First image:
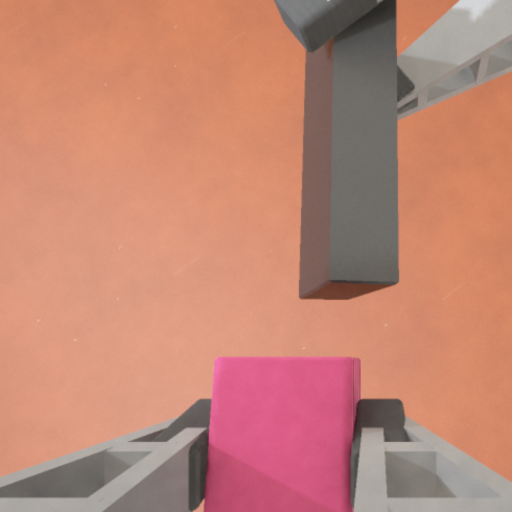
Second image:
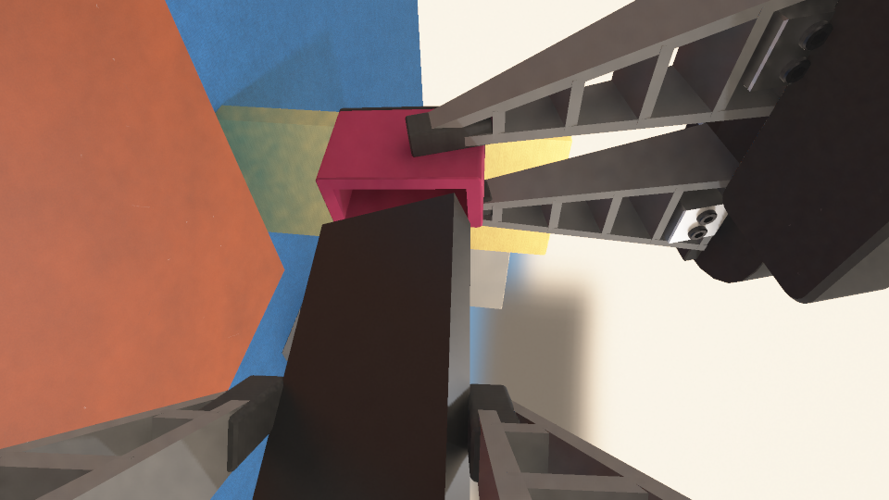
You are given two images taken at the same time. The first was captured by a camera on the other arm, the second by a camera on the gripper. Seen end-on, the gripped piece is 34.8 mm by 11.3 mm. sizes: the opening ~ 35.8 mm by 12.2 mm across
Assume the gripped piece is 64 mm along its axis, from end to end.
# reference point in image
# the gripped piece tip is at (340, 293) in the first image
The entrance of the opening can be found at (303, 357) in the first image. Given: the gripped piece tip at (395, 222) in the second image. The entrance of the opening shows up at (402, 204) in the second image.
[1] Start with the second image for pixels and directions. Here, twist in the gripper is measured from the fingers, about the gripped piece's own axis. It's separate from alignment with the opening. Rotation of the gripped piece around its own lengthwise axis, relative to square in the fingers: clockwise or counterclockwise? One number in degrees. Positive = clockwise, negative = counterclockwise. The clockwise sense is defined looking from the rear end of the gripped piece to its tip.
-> -22
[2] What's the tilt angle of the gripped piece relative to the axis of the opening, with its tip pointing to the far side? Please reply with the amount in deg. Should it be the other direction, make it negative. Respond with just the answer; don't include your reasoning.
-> 1
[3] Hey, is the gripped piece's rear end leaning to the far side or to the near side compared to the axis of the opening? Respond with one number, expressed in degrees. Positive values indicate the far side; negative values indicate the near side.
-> -1
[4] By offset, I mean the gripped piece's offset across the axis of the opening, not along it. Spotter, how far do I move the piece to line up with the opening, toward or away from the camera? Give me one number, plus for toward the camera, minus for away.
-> -6.8 mm
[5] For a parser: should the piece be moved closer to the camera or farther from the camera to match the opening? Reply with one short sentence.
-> It should be moved farther from the camera.
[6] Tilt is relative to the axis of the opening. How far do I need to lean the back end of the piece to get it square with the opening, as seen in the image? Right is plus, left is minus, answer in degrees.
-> -2°
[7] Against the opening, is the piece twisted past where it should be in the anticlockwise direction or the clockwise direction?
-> anticlockwise
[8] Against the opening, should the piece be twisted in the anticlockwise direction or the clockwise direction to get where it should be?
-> clockwise
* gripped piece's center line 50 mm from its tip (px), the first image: (343, 52)
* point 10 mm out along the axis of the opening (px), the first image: (305, 303)
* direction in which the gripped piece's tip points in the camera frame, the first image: [0.00, 0.98, -0.19]
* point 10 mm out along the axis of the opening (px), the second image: (396, 233)
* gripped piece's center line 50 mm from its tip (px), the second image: (367, 437)
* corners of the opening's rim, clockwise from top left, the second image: (332, 189), (466, 189), (468, 219), (344, 218)
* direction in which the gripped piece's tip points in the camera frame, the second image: [0.04, -0.81, 0.59]
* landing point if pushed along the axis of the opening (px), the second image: (402, 187)
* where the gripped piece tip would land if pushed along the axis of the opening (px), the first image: (339, 357)
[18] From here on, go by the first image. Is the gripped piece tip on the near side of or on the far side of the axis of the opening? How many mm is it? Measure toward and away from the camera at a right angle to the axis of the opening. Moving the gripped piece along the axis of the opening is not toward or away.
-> near side, 1.8 mm
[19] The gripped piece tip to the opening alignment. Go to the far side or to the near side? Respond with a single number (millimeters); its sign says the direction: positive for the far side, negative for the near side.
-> 1.8
